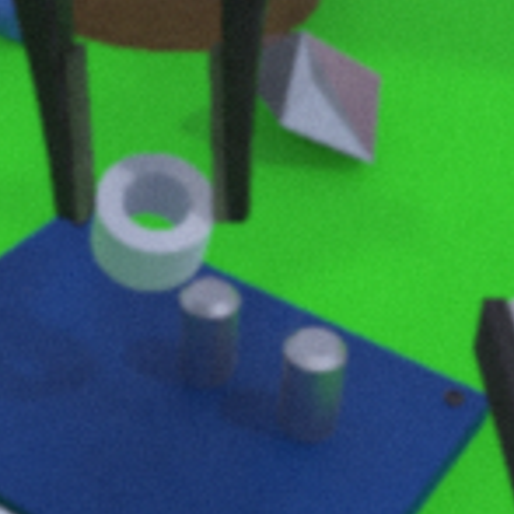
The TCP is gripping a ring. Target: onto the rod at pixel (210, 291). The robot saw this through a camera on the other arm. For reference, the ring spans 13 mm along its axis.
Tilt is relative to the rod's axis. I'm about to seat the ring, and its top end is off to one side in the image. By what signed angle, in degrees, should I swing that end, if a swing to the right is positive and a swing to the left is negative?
-7°
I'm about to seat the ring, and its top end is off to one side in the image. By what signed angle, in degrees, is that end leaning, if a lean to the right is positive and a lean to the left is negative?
7°
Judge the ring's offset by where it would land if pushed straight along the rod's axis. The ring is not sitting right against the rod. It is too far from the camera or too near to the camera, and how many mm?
Too near to the camera, by 5.7 mm.
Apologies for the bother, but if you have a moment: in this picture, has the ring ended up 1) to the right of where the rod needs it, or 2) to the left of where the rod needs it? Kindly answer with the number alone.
2
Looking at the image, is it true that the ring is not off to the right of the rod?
Yes
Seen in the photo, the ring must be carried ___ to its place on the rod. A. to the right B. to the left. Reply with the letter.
A
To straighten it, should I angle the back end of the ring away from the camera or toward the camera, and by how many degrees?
Away from the camera, 21 degrees
